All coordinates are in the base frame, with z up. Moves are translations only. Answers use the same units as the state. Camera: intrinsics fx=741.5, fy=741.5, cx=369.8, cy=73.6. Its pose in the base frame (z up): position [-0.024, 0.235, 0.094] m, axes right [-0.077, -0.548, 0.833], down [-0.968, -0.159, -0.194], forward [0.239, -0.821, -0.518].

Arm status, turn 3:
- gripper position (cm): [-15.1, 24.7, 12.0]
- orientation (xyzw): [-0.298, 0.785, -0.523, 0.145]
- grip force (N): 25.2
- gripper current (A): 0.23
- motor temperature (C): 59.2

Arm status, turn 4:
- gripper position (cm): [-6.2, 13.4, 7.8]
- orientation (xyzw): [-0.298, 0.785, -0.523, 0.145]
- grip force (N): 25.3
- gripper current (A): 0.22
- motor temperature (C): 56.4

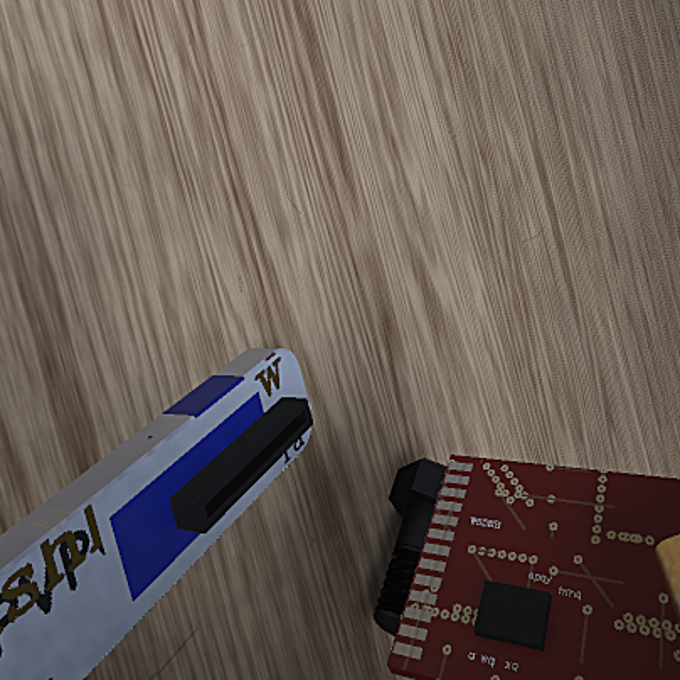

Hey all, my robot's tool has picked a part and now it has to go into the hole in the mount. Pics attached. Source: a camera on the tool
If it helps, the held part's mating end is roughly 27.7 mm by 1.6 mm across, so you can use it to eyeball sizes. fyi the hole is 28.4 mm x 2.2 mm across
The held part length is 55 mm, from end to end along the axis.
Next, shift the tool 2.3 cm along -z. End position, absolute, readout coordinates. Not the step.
[-6.2, 13.4, 5.5]
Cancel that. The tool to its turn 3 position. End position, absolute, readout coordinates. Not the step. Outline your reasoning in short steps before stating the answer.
Now at [-6.2, 13.4, 7.8]
Move by [-8.9, 11.3, 4.2]
x: -6.2 - 8.9 = -15.1
y: 13.4 + 11.3 = 24.7
z: 7.8 + 4.2 = 12.0
So: [-15.1, 24.7, 12.0]
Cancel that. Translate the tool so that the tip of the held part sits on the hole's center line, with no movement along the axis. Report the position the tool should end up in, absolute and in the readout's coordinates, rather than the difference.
[-5.7, 11.9, 7.8]
